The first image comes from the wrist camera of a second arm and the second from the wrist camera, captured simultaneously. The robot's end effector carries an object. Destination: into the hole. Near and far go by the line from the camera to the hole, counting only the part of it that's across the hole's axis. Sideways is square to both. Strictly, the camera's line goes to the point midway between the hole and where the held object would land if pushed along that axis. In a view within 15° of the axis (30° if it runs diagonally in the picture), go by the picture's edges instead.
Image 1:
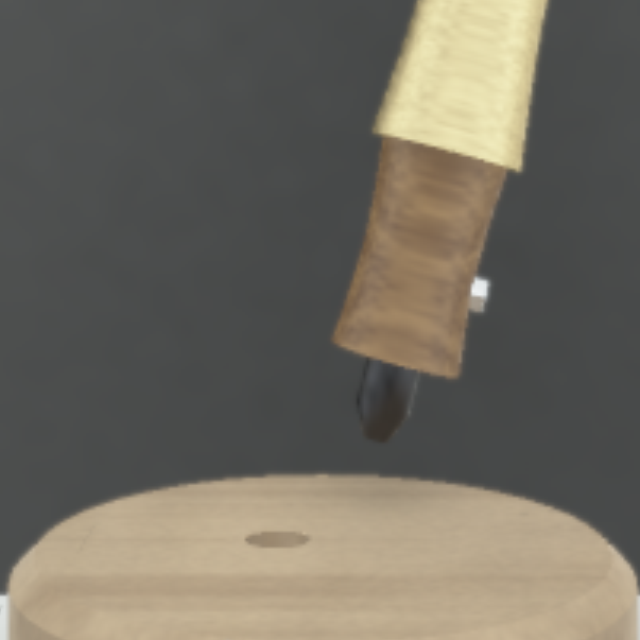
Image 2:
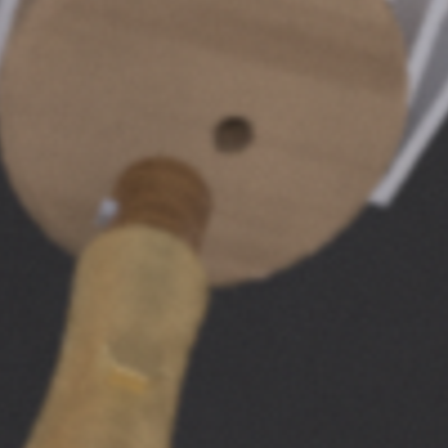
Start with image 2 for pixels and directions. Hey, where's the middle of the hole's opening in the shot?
(233, 136)
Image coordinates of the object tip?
(169, 173)
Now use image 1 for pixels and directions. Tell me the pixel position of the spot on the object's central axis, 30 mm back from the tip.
(476, 26)
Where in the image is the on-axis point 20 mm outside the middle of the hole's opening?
(278, 238)
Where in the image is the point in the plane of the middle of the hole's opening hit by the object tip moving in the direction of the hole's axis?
(375, 527)
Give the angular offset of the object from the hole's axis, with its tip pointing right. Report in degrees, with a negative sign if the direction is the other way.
-15
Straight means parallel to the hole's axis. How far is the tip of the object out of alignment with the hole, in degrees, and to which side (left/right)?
15 degrees, left
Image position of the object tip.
(375, 439)
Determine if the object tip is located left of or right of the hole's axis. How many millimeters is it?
Right, 6.8 mm
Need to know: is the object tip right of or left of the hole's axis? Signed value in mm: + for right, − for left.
6.8
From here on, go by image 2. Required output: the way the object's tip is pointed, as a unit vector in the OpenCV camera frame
[0.16, -0.33, 0.93]
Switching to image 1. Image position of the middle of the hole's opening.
(277, 538)
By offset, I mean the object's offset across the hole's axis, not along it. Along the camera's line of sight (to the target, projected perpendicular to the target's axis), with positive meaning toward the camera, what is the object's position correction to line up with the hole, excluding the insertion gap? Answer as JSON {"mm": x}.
{"mm": 2.9}
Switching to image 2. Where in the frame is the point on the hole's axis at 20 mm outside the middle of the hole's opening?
(278, 238)
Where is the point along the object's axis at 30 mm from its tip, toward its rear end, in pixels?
(125, 350)
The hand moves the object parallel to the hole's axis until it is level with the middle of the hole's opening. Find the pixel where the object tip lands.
(160, 145)
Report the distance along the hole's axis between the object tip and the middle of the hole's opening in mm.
5.9 mm
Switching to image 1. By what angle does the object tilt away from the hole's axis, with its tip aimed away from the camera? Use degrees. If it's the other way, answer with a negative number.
-4
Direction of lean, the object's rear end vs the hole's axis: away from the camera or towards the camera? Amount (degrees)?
Away, 4°
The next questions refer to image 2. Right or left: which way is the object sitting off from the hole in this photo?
left
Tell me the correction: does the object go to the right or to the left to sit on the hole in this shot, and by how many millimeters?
To the right, 7.1 millimeters
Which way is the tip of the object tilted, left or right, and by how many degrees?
Right, 14 degrees
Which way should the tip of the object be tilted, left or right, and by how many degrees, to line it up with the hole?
Left, 14 degrees
